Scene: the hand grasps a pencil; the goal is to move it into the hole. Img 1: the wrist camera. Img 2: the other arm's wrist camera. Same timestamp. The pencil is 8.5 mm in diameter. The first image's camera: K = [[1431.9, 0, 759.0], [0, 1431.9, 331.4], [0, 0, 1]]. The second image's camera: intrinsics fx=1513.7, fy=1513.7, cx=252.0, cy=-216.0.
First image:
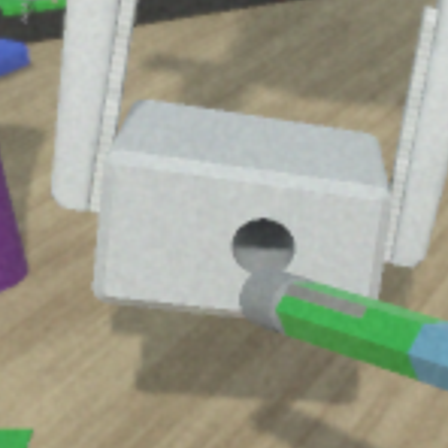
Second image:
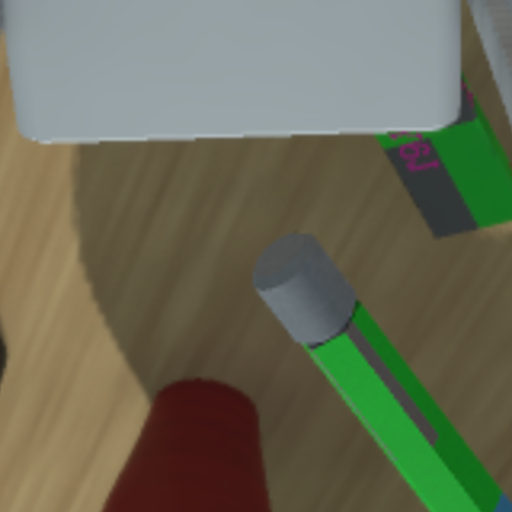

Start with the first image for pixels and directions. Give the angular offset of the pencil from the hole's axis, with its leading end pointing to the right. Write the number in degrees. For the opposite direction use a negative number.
-32

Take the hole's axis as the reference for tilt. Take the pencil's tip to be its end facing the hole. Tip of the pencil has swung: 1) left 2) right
1

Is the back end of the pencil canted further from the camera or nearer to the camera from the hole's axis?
nearer

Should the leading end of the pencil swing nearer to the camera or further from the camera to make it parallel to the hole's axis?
nearer
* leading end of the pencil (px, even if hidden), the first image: x=262, y=295
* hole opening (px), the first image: x=263, y=247
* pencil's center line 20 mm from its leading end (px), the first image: x=345, y=322
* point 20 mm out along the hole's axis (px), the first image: x=261, y=287
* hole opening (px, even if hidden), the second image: x=266, y=73
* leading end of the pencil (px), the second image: x=278, y=254
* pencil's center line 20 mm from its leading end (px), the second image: x=379, y=386
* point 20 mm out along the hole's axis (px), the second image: x=274, y=224
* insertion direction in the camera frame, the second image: [-0.05, -0.90, -0.43]
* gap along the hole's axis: 24.1 mm
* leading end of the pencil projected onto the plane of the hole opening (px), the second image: x=269, y=73
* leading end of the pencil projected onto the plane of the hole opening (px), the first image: x=265, y=247

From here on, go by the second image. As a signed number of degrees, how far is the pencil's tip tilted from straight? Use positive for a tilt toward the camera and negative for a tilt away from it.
-12°

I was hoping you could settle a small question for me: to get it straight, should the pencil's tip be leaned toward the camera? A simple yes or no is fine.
Yes

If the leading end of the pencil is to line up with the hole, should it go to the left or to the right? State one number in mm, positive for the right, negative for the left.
-0.3
